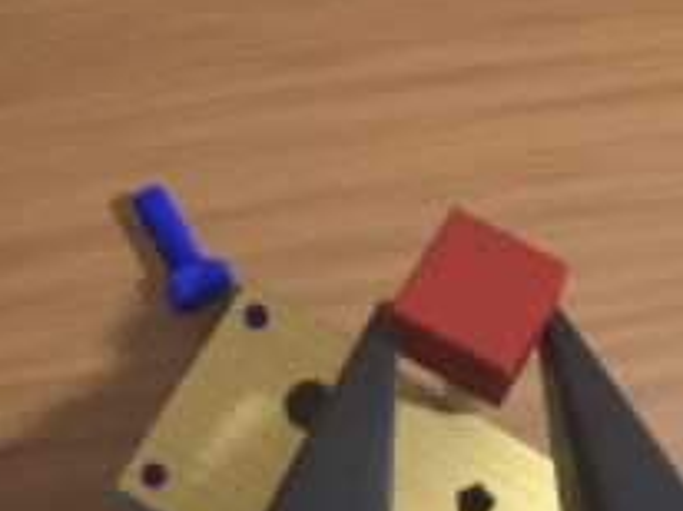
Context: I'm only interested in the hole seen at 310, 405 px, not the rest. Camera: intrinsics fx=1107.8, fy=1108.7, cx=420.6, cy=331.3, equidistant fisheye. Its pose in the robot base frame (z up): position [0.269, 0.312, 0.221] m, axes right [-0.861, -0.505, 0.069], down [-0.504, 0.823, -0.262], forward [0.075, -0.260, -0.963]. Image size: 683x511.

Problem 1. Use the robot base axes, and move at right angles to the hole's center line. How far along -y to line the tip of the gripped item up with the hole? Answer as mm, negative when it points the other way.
-16.4

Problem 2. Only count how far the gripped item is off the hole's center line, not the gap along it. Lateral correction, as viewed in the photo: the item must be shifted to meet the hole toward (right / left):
Left

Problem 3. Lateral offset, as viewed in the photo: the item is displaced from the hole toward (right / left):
Right

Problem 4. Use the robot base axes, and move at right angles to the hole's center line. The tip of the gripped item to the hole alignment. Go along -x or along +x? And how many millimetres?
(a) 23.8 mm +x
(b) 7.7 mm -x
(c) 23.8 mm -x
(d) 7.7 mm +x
a

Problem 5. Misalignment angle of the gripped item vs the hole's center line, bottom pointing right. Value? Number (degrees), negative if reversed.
4

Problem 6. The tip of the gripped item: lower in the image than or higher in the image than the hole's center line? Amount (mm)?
higher, 2.1 mm

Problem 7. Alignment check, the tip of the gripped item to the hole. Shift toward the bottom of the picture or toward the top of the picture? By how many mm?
down, 2.1 mm

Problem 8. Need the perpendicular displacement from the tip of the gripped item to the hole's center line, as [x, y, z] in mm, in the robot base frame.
[23.8, 16.4, 0.0]

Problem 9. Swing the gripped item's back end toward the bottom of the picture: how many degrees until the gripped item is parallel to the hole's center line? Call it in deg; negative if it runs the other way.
6

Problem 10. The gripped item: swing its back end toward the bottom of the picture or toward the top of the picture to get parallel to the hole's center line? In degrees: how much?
down, 6 deg
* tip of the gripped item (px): (467, 392)
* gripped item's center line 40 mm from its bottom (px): (477, 308)
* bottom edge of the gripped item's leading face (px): (467, 414)
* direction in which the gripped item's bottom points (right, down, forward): [0.00, 0.37, 0.93]
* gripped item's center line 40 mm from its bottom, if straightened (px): (496, 336)
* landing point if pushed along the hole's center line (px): (465, 396)
